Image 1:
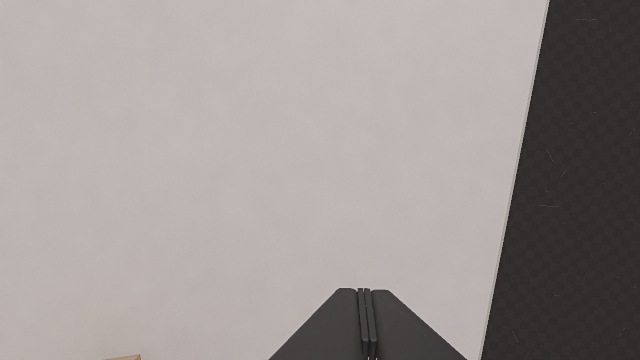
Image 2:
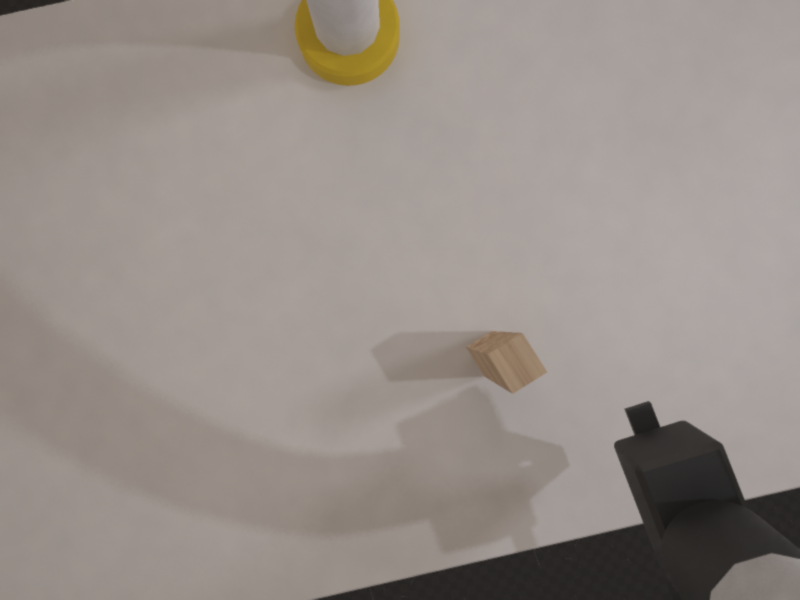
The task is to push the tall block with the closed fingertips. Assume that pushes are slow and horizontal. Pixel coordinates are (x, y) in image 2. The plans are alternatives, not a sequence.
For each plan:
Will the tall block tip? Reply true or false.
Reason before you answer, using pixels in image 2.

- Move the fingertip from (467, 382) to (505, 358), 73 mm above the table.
Center of mass: (500, 357)
The push is 73 mm up, and the edge of the base is 13 mm past the center of mass.
Tipping takes table friction over about 0.2, and most tables have more.
Answer: true

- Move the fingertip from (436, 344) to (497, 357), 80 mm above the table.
Center of mass: (500, 357)
The push is 80 mm up, and the edge of the base is 19 mm past the center of mass.
Tipping takes table friction over about 0.2, and most tables have more.
Answer: true
